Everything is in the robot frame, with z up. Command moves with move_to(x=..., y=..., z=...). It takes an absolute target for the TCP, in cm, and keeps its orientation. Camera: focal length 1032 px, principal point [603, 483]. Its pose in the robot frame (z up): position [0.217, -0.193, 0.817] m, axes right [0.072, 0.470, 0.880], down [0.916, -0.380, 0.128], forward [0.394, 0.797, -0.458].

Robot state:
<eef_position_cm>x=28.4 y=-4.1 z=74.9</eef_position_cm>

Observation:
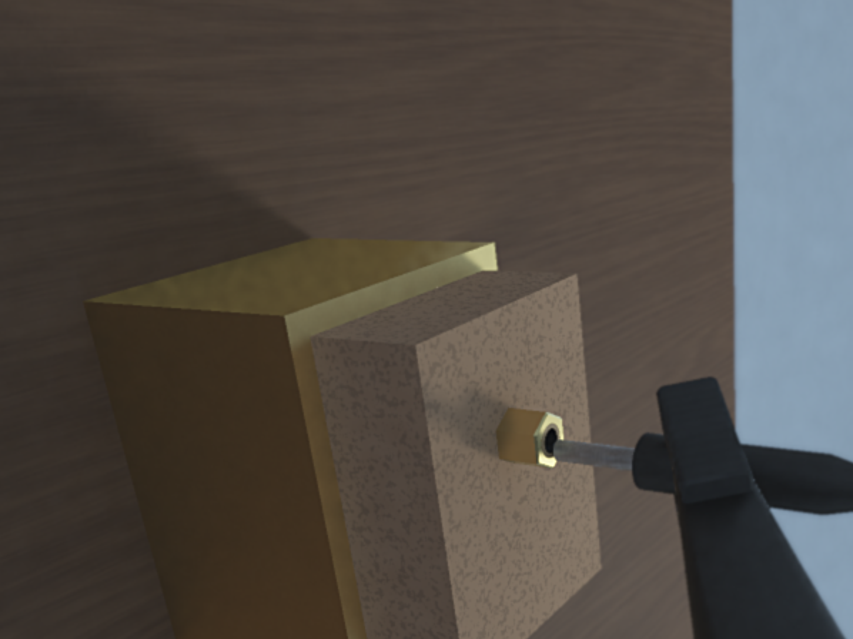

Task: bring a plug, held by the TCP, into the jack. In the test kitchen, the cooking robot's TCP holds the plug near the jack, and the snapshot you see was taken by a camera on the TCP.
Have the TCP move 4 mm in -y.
move_to(x=28.4, y=-4.5, z=74.9)
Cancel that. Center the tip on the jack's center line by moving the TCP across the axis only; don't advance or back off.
move_to(x=28.2, y=-4.2, z=74.9)
